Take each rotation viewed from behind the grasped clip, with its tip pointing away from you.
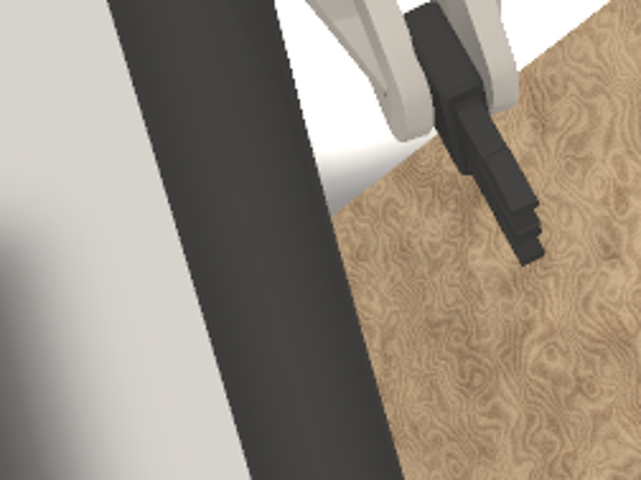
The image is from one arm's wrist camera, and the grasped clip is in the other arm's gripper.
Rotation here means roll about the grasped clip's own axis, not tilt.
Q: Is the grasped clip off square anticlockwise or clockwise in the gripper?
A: Clockwise
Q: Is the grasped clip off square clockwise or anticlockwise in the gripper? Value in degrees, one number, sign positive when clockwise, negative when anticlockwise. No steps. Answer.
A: 14
